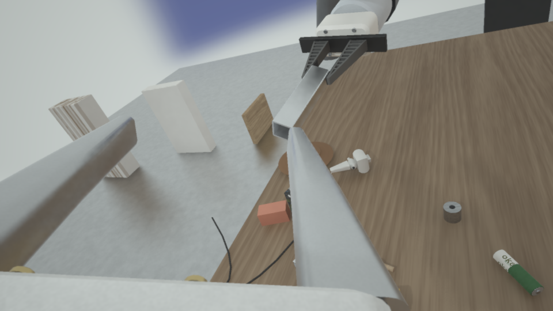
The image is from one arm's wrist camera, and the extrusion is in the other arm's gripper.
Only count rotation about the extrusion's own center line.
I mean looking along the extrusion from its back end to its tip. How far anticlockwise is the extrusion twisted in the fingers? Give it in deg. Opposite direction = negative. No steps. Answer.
17
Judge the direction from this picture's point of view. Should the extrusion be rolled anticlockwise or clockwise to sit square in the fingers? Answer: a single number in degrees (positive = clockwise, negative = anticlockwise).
-17
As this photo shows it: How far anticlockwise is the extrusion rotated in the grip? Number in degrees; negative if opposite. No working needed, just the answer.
-17
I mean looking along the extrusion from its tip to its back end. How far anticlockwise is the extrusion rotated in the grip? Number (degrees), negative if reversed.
-17
